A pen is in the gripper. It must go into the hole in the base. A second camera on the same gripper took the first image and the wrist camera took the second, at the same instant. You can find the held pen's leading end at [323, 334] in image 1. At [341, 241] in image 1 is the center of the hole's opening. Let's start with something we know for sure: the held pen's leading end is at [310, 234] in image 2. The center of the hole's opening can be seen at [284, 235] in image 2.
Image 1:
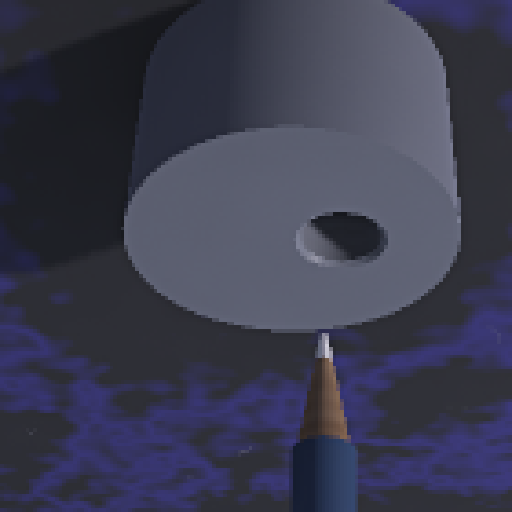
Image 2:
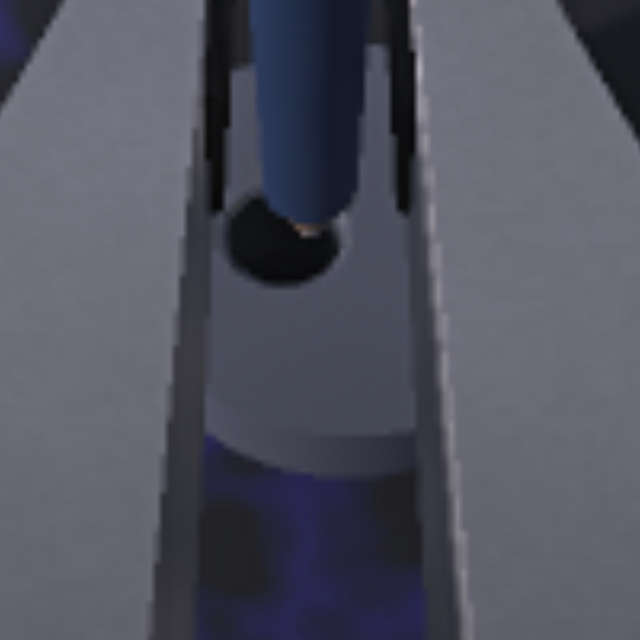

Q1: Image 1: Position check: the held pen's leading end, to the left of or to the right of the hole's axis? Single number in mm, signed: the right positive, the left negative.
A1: -3
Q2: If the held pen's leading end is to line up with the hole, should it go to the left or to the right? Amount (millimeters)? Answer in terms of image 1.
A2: 3 mm right
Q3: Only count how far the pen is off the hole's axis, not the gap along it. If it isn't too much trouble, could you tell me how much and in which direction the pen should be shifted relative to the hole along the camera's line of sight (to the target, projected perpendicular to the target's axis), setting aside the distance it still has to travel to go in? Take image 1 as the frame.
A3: 6 mm away from the camera
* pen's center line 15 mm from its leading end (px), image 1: [323, 428]
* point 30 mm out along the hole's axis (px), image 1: [343, 406]
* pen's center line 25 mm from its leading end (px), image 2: [310, 164]
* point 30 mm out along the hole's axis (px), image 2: [281, 158]
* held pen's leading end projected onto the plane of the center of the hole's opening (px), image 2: [310, 284]
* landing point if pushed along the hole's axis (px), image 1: [323, 215]
